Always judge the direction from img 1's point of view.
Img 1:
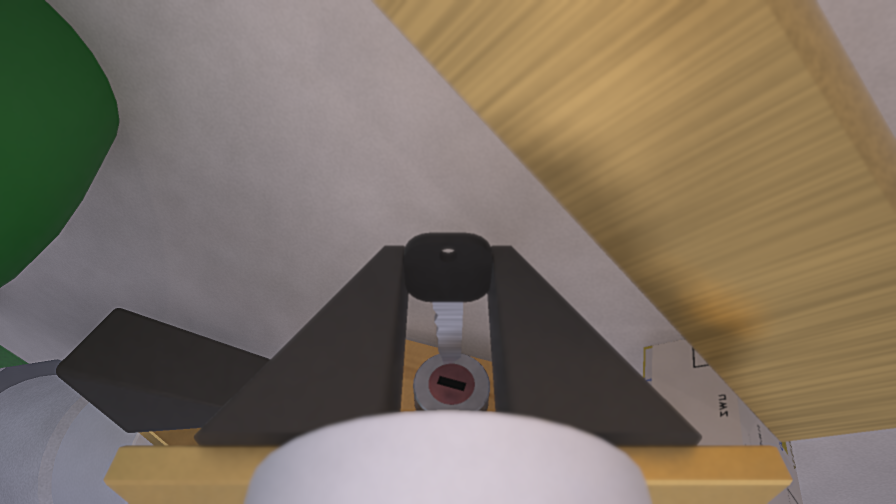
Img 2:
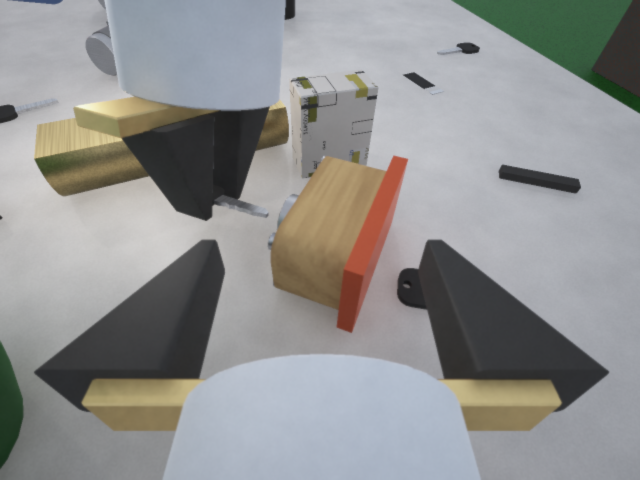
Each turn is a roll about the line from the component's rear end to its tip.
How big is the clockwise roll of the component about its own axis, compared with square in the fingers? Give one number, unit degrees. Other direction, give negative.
0
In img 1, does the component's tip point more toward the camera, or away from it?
Away
